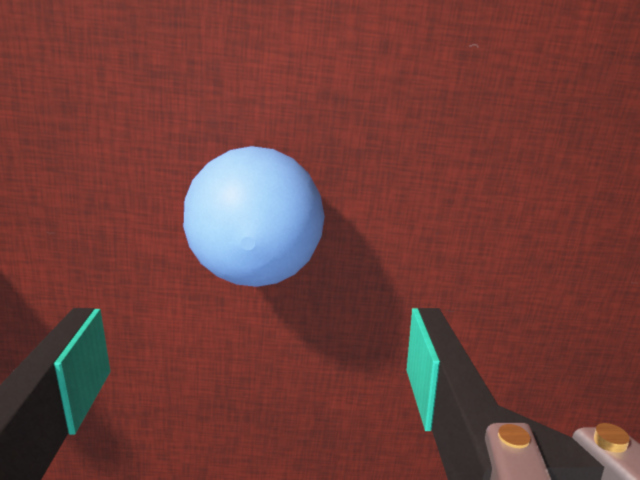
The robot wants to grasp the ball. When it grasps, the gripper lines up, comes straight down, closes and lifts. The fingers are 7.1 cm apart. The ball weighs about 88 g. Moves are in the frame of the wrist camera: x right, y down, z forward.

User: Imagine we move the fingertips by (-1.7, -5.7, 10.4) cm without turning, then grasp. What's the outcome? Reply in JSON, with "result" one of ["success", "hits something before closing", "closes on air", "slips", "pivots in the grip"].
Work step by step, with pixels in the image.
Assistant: Open fingertips: (165, 163) and (329, 164)
Their height above the table: 4.3 cm
Way in: clear.
The fingers overlap it by 1.5 cm from their tips.
They meet a corner or a slope.
That's too steep for friction to hold.
Answer: {"result": "slips"}

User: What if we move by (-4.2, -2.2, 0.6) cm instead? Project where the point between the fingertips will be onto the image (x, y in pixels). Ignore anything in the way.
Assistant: (92, 247)

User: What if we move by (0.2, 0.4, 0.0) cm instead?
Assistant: (267, 358)
